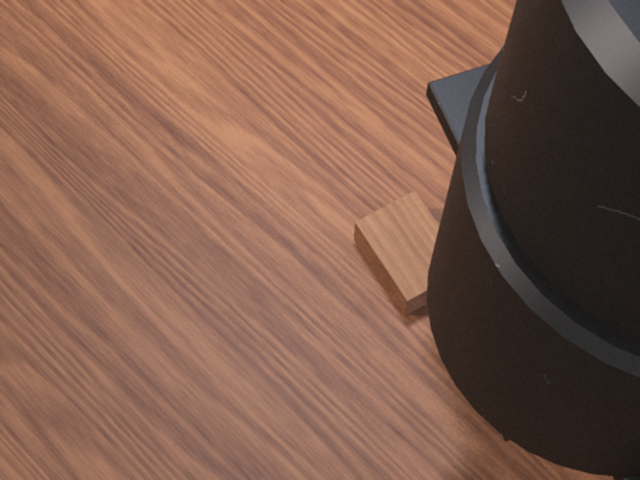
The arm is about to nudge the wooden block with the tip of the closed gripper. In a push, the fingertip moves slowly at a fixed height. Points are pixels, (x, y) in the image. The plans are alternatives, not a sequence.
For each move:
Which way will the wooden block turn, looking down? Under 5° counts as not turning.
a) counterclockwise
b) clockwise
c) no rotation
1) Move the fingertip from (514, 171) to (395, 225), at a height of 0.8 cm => a
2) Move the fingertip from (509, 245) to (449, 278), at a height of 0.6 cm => b
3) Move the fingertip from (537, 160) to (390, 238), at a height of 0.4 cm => a
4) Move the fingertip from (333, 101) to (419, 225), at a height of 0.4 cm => b
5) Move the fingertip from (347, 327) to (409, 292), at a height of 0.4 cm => a
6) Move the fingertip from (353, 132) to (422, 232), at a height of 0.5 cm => b
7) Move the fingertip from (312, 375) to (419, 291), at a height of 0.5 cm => a
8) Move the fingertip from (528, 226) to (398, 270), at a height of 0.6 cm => b
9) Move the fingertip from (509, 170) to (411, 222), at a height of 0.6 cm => a
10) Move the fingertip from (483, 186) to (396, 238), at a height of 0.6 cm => a
